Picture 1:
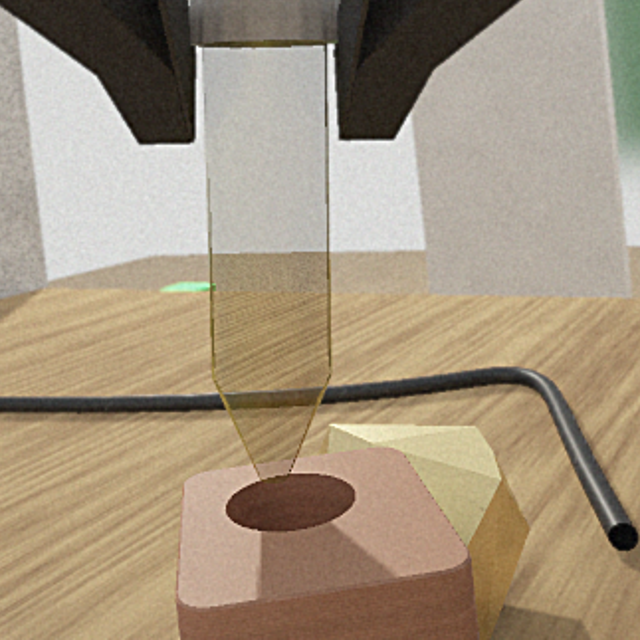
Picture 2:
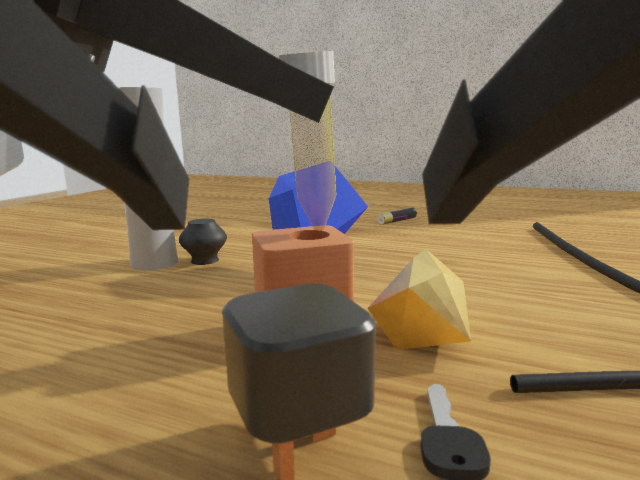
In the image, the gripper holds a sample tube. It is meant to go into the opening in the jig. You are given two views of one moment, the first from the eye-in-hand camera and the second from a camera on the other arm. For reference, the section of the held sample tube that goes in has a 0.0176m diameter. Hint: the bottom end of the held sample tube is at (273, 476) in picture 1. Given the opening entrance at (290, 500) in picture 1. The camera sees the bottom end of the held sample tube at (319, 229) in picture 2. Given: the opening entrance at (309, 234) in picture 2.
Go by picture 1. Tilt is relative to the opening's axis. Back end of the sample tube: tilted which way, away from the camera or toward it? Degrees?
Toward the camera, 5°

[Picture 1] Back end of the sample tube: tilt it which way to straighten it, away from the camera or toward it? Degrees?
Away from the camera, 5°

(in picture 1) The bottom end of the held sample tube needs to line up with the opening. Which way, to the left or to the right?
Right

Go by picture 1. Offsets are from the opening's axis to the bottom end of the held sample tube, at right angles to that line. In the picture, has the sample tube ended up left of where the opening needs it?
Yes

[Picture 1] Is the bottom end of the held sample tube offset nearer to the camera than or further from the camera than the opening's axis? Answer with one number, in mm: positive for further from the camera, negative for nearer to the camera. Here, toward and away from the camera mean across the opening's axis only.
5.2

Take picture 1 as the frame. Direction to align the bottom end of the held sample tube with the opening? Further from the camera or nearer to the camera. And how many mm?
5.2 mm nearer

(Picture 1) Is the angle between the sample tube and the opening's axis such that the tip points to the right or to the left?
Left
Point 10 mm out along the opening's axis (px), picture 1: (282, 431)
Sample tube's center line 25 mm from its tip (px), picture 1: (270, 312)
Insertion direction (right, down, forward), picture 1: [0.11, 0.99, 0.03]
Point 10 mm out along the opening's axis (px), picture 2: (308, 213)
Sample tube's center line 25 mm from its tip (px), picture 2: (315, 176)
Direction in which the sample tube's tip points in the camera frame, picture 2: [0.08, 0.93, 0.36]
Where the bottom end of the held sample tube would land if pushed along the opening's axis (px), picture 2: (319, 232)
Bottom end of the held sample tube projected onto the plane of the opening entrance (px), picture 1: (275, 486)
